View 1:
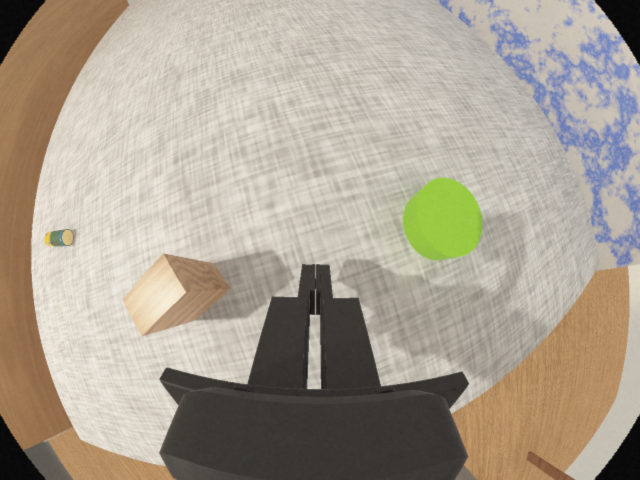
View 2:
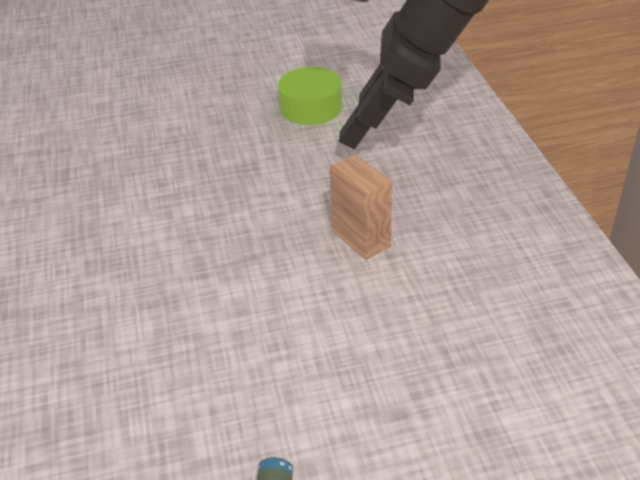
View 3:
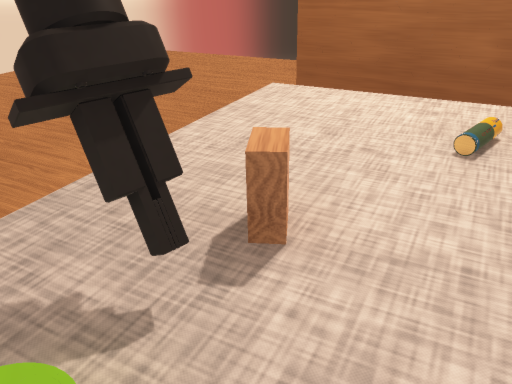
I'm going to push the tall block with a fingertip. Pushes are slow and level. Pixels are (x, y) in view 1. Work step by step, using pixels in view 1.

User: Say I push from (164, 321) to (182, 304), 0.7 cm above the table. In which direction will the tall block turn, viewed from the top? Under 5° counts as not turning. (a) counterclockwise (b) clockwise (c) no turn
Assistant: Center of mass: (181, 294)
Looking along the push, its line passes 0.3 cm left of the center of mass.
That leaves almost no lever to turn it.
Answer: c
